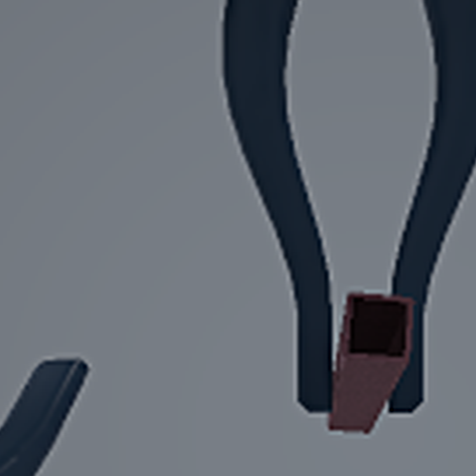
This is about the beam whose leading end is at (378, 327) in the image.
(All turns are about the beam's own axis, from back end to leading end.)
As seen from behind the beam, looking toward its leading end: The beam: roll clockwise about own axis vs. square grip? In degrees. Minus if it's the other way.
-5
